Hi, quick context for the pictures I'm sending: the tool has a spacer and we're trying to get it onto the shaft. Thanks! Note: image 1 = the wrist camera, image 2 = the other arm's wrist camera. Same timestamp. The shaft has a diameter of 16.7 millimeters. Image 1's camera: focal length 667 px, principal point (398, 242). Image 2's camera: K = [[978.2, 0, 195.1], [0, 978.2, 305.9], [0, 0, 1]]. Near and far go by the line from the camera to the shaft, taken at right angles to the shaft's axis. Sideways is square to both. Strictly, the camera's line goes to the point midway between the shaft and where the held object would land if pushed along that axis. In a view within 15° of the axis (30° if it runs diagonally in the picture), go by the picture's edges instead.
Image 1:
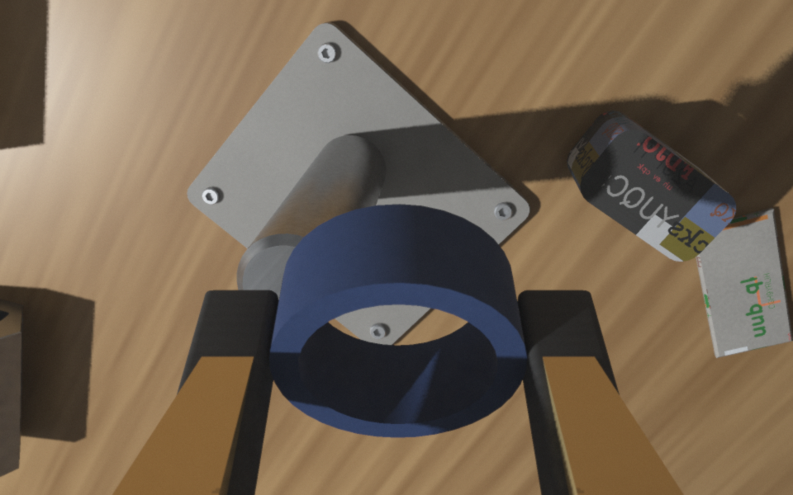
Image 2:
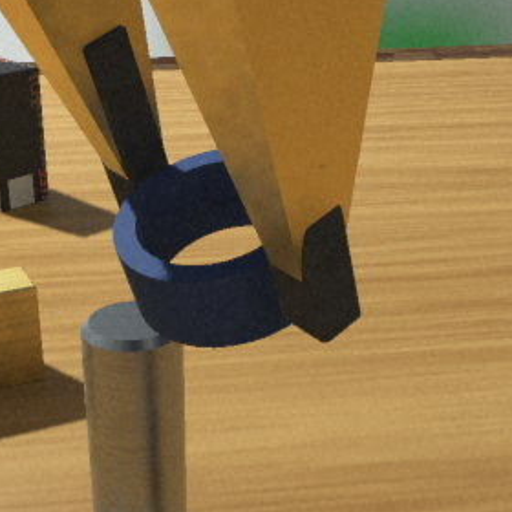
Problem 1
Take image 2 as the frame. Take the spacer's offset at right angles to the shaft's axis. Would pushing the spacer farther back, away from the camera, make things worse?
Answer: No
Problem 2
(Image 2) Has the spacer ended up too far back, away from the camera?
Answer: No
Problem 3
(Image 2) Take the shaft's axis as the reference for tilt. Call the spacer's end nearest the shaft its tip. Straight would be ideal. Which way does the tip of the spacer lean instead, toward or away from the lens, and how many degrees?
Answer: Away from the lens, 16°
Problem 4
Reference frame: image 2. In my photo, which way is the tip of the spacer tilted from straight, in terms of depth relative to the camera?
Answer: Away from the camera
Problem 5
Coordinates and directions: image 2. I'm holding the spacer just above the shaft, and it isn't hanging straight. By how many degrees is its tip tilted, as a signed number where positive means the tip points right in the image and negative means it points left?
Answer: 14°
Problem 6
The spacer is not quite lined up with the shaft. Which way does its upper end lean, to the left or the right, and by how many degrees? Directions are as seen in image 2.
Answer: To the left, 14°
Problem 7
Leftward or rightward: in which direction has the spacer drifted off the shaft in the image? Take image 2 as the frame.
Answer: Rightward
